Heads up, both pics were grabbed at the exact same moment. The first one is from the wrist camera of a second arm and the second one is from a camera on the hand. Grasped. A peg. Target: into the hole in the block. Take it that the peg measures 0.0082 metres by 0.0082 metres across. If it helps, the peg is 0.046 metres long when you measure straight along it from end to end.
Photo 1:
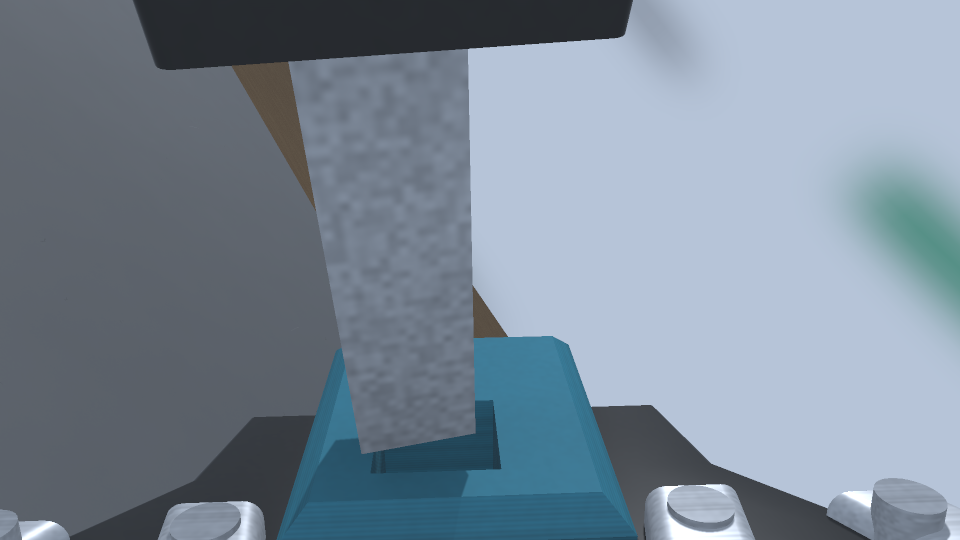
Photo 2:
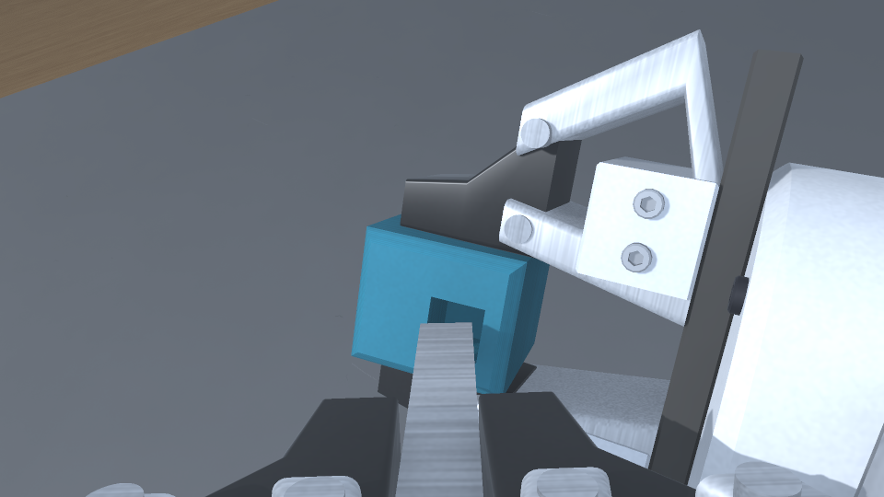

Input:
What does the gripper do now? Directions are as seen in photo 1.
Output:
Swing the peg's rear end 18° farther from the camera, pivoting on its tip. Twist it 10° clockwise, as seen from its rear end. Move the peg 1.9 mm right. Then guide it straight in.
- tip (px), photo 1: (411, 400)
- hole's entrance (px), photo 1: (436, 433)
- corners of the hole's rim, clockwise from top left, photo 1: (381, 403), (493, 400), (501, 469), (370, 473)
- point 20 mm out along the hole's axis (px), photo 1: (428, 181)
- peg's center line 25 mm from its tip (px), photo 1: (378, 90)
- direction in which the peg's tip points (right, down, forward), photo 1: [0.01, 0.78, 0.63]
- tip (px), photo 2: (446, 346)
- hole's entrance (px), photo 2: (453, 330)
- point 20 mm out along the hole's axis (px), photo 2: (408, 374)
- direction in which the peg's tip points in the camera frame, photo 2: [0.02, -0.26, 0.97]
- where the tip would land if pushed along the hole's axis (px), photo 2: (452, 340)
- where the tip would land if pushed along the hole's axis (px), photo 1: (412, 435)
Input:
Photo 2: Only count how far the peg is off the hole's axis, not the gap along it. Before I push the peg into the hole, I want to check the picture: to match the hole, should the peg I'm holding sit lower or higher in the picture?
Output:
higher
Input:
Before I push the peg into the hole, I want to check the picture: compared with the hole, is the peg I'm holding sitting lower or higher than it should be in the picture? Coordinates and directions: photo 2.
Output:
lower
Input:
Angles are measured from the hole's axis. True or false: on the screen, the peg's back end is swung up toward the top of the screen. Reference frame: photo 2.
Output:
False
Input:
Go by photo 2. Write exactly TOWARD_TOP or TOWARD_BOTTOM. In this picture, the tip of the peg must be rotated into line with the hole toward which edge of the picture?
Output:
TOWARD_BOTTOM
